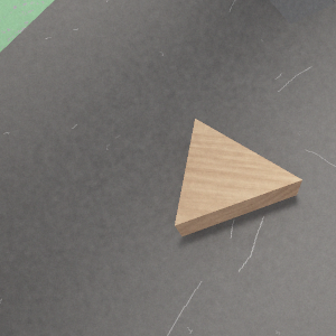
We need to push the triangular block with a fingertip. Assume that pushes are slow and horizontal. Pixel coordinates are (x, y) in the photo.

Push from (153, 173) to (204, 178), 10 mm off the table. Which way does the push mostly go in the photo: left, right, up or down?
right

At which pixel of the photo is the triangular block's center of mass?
(225, 180)

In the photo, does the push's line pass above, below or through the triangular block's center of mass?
Through it

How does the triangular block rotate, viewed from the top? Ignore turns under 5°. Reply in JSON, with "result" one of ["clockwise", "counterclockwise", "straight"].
{"result": "straight"}
